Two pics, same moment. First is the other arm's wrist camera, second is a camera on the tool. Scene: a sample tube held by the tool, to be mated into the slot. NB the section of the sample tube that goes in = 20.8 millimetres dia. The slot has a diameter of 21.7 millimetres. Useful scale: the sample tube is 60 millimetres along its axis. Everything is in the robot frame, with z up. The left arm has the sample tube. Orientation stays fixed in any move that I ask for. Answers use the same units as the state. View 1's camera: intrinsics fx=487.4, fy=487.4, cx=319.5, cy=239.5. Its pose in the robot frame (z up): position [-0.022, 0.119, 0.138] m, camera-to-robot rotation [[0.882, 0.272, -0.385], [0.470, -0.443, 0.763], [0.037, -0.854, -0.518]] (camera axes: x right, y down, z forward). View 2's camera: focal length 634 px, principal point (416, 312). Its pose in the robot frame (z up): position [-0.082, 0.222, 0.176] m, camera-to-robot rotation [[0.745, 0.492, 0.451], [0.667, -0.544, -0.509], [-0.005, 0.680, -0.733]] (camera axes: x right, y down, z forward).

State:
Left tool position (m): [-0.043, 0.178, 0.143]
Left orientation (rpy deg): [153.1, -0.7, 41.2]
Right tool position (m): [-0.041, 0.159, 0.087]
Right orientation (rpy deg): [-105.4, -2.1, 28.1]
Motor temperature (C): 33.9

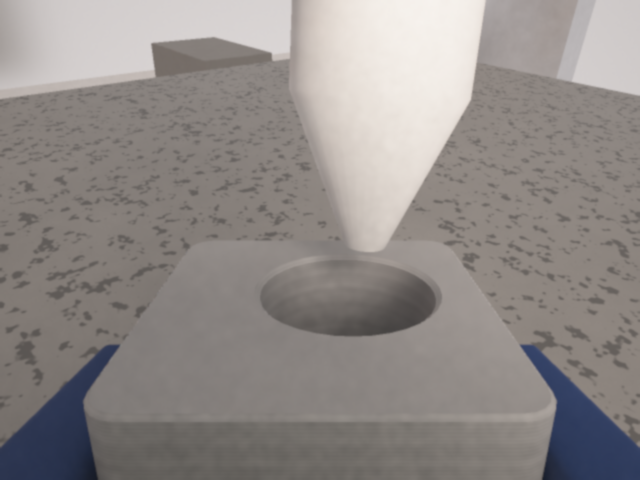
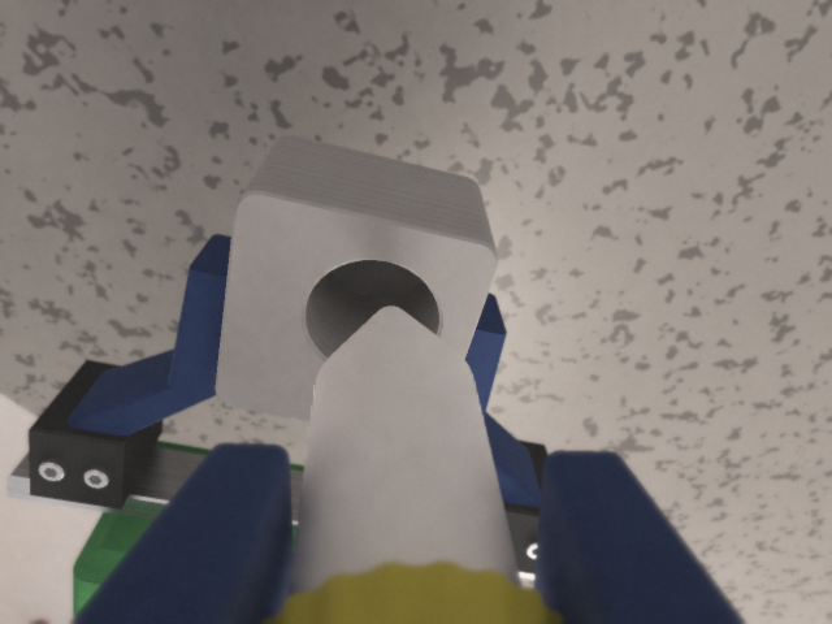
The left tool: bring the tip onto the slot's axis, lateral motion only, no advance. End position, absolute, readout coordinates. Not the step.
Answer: [-0.043, 0.174, 0.144]
